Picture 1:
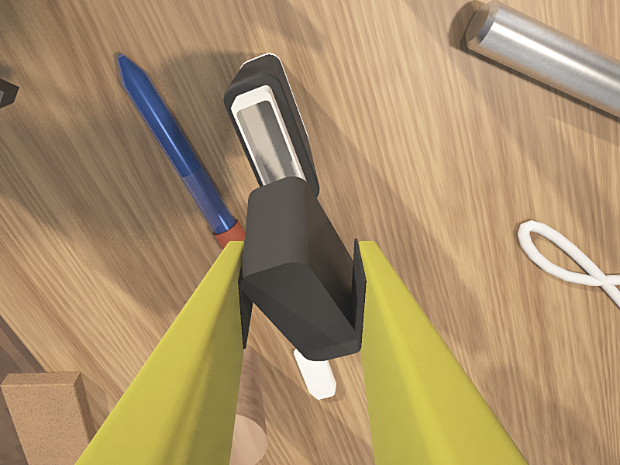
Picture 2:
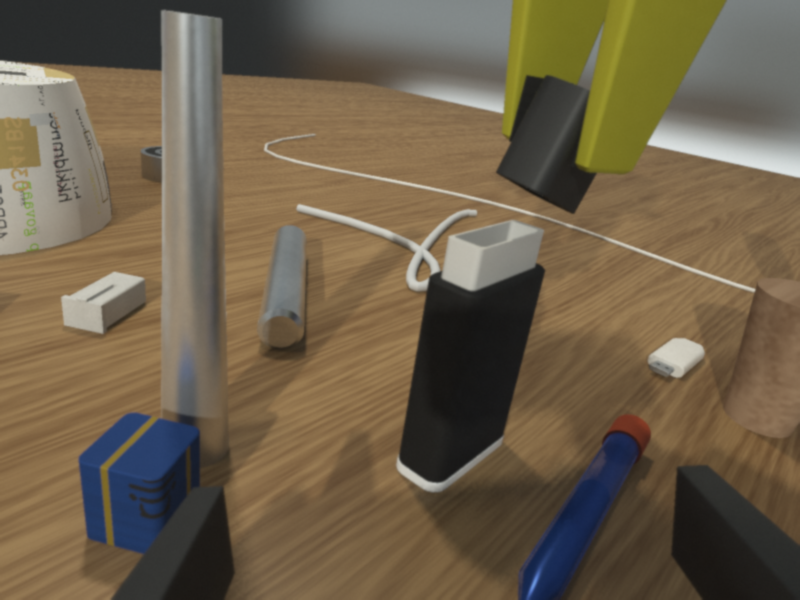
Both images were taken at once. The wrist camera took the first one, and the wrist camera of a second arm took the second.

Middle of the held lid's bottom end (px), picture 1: [304, 233]
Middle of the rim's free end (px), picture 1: [273, 158]
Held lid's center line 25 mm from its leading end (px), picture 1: [307, 314]
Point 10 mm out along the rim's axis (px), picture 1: [273, 171]
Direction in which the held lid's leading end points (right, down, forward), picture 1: [-0.02, -0.72, 0.69]
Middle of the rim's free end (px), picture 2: [499, 233]
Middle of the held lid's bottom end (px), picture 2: [537, 195]
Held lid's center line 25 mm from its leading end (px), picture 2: [583, 109]
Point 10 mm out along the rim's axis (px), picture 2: [507, 195]
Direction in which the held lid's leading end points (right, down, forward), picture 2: [-0.44, 0.87, 0.23]
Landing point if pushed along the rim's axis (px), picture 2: [530, 222]
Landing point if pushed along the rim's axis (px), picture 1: [303, 220]

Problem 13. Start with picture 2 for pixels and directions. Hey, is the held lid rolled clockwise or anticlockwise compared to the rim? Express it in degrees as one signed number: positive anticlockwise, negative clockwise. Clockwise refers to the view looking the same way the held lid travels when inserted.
+5.5

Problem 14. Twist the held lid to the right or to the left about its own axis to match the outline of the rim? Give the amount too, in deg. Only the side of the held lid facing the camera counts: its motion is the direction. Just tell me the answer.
Left, 5.5°

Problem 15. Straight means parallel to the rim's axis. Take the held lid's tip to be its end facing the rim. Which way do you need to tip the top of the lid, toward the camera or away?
toward

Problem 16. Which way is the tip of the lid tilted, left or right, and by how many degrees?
Left, 15.5 degrees

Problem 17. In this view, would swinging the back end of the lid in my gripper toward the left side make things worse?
No

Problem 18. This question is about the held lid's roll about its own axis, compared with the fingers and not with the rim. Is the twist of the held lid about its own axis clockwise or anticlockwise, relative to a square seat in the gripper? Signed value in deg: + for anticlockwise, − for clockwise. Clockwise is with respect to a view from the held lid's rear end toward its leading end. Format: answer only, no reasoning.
+24.8

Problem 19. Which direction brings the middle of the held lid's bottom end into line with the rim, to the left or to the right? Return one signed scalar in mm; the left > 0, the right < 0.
+7.5

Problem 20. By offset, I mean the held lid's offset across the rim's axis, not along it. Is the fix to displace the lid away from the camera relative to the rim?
No

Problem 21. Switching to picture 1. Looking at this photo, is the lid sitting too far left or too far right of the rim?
It's sitting too far right.

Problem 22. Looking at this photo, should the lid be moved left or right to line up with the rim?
It should be moved left.
